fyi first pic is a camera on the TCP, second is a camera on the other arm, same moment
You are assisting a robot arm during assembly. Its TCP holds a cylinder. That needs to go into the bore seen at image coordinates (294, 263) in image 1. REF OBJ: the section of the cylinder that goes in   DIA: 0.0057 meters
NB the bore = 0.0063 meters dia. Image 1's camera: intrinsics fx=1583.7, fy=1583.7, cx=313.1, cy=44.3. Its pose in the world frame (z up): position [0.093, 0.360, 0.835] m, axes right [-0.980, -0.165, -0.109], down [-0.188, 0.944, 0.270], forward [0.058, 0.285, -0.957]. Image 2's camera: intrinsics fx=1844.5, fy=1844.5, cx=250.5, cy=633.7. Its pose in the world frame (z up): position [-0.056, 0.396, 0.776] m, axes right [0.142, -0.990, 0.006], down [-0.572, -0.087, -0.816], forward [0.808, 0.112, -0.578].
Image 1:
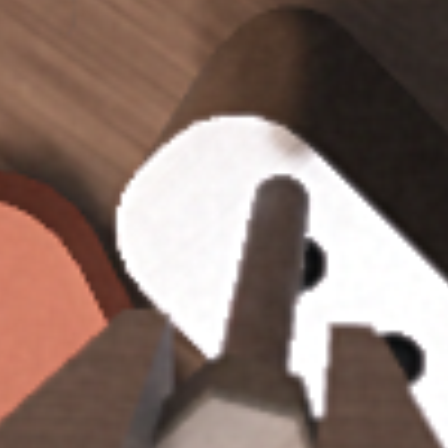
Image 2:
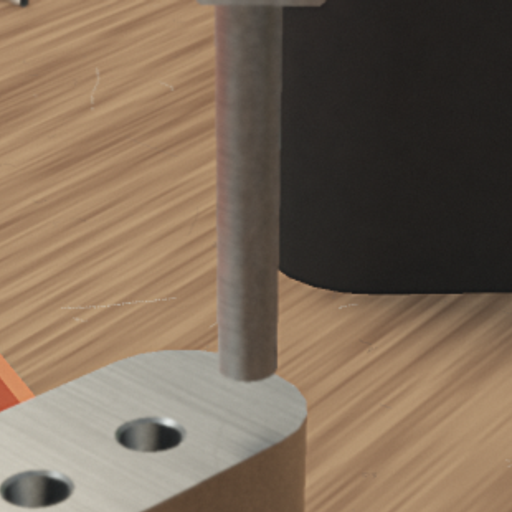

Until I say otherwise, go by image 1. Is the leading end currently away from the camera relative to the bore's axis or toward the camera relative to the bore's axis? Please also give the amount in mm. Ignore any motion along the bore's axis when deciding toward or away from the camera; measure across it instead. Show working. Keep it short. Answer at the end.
Image 1: leading end at [281, 202], bore at [294, 263]
Image 2: leading end at [247, 366], bore at [150, 434]
Let g be the gap along the axis, d the offset away from image 1's camera, and s the offset to the right in image 1
s ≈ -3.1 mm
In image 1 it looks -5.2 mm out along the axis: 0.42 g + 0.91 d + 0.02 s = -5.2
In image 2 it looks 6.3 mm out along the axis: 0.87 g + 0.16 d - 0.46 s = 6.3
Solving: g = 7.3 mm, d = -9.0 mm
Answer: Toward, 9.0 mm
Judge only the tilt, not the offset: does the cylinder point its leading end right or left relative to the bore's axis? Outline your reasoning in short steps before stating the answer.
Leading end at [281, 202]
30 mm back along its center line: [256, 344]
If it were straight, that would be at [232, 342]
The difference has a component of 24.0 px right
At about 12.85 px/mm, that's 24.0 / 12.85 = 1.9 mm
Its rear end leans asin(1.9 / 30) = 4° that way, so its leading end points left
Answer: Left
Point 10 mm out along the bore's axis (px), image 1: [282, 305]
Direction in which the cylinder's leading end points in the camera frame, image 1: [0.05, -0.27, 0.96]
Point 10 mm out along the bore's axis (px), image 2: [148, 342]
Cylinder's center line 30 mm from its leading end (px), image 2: [248, 63]
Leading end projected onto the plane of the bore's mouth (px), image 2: [247, 432]
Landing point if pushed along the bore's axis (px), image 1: [290, 175]
